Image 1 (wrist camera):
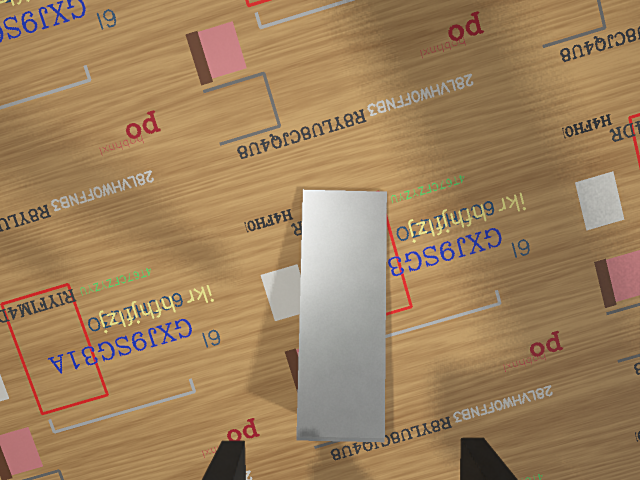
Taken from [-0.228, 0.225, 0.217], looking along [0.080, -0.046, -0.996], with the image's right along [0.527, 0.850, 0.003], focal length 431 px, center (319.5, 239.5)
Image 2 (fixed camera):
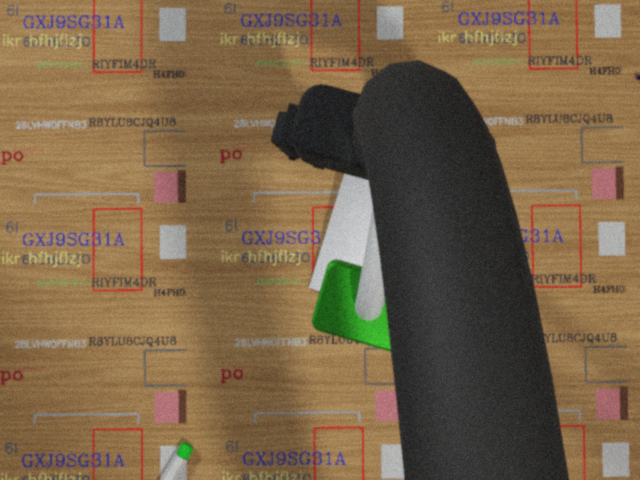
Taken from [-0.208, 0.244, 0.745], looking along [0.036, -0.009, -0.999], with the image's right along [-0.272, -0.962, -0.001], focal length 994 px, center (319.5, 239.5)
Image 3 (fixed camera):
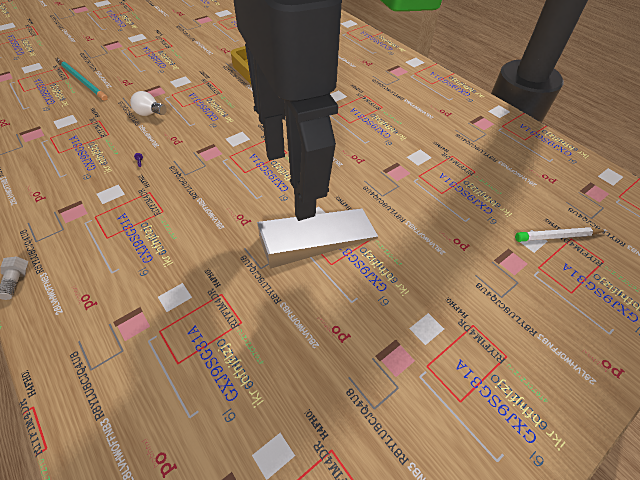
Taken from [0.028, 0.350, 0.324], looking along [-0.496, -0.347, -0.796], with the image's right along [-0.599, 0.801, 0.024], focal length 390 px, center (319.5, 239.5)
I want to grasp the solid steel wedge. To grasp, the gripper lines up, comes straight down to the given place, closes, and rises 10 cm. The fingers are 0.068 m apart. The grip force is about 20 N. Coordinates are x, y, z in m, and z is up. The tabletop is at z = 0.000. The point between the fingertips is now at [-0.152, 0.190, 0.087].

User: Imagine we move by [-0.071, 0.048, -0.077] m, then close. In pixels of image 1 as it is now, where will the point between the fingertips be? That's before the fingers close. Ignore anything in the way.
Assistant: [347, 192]

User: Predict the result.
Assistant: The fingers miss it, and close on air.

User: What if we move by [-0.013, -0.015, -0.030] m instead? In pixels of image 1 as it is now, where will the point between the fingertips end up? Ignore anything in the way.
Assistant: [296, 406]
